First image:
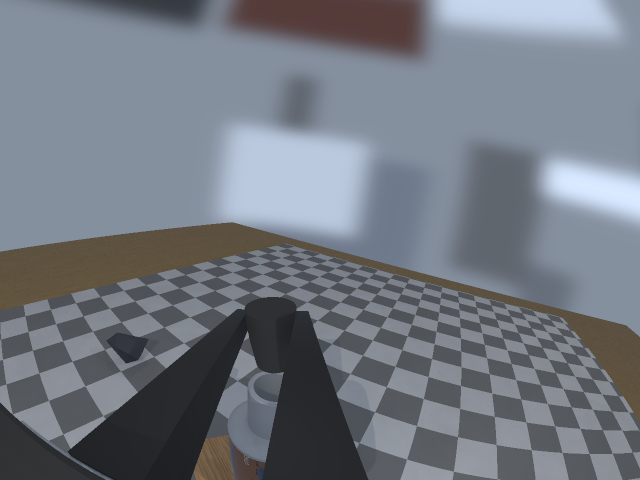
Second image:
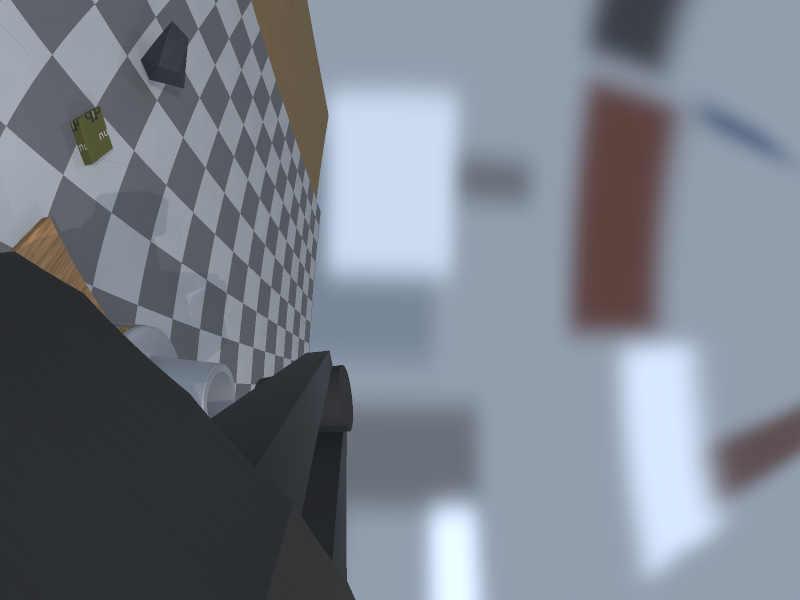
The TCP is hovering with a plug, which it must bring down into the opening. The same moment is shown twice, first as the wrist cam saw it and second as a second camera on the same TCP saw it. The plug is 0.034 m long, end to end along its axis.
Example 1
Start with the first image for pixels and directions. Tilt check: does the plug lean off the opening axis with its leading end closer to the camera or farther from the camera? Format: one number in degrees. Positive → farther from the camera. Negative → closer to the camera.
-1
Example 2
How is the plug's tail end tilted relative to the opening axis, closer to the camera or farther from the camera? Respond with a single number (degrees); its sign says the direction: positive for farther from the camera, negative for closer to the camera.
1
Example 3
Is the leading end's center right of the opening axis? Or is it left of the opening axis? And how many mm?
1.0 mm left
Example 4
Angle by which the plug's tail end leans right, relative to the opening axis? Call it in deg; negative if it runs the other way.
-9
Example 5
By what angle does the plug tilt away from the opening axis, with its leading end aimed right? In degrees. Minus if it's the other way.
9
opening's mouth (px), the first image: x=274, y=387
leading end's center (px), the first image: x=275, y=361
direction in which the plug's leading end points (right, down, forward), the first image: [0.00, 0.98, 0.20]
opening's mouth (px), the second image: x=220, y=400
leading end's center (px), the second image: x=264, y=403
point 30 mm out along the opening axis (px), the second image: x=287, y=407
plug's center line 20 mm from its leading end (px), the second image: x=311, y=401
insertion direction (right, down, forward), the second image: [-1.00, -0.02, 0.00]
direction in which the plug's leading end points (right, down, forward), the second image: [-0.99, 0.13, 0.03]
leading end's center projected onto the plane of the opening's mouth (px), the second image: x=220, y=398
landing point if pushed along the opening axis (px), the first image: x=272, y=386
